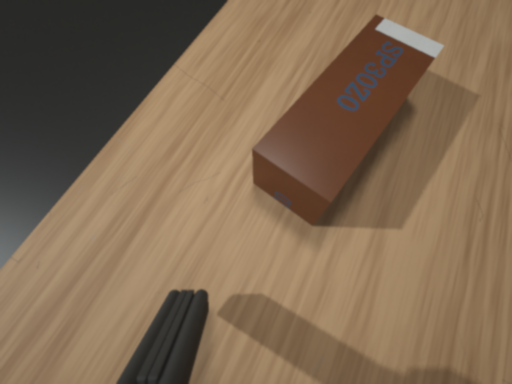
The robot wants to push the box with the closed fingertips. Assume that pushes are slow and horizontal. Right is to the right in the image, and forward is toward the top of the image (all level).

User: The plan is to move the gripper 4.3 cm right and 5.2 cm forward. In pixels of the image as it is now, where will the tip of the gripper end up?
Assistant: [293, 179]

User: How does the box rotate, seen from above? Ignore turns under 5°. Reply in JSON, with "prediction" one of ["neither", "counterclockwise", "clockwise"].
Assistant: {"prediction": "neither"}

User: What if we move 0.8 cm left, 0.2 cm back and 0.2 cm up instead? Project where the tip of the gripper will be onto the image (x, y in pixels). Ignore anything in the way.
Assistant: [166, 308]

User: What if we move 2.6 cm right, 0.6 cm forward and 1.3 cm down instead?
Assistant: [256, 287]
